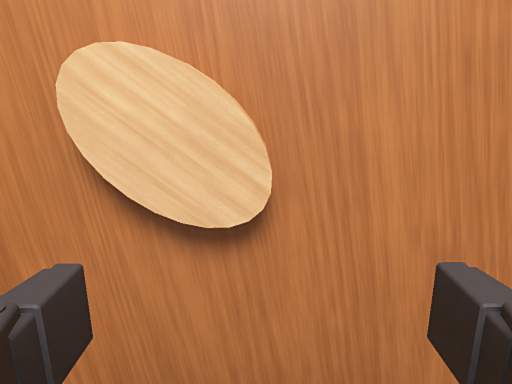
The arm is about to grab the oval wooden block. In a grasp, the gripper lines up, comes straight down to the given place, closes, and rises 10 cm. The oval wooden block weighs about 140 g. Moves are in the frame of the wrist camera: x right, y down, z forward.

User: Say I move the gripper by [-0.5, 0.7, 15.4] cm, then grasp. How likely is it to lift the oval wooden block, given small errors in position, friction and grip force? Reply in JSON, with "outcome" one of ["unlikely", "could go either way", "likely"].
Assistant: {"outcome": "unlikely"}
